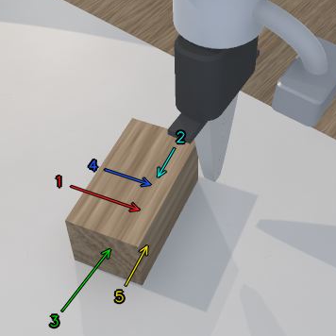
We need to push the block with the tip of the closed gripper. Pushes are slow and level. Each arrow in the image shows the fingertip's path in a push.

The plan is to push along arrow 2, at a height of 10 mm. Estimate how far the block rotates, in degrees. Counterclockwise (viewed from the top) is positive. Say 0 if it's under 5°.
0
